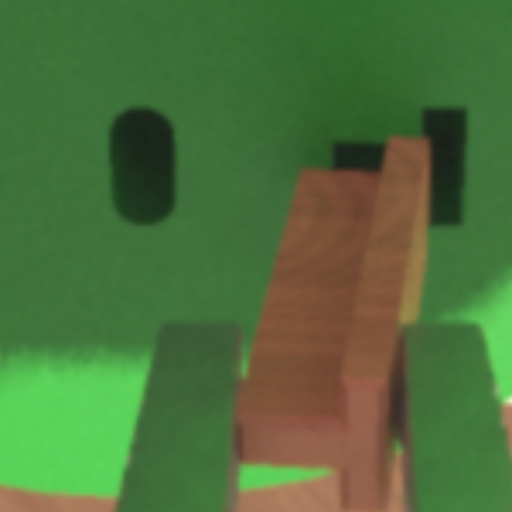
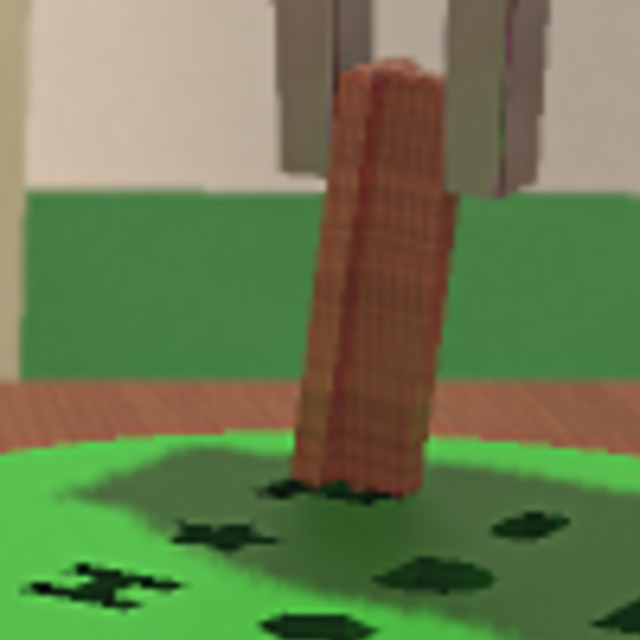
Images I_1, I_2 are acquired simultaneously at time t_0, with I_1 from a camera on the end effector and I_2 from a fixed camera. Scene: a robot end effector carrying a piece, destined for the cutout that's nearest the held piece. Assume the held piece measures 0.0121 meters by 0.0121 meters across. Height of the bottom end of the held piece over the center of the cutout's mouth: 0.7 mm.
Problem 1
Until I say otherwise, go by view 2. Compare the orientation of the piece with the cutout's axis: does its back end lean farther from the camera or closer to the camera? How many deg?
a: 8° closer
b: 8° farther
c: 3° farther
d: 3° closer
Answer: d
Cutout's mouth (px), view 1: (398,168)
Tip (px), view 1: (365,190)
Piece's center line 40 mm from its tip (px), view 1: (320,400)
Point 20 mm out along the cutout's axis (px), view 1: (402,267)
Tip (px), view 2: (362,485)
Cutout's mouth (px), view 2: (327,490)
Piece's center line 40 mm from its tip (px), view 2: (407,138)
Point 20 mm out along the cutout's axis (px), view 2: (335,315)
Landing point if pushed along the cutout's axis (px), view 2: (361,491)
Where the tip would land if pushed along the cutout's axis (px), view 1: (365,187)

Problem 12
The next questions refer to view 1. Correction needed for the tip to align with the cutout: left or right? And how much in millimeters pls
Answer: Right, 3.2 mm

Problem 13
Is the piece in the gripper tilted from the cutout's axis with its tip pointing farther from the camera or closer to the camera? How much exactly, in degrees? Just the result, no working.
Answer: Farther, 1°
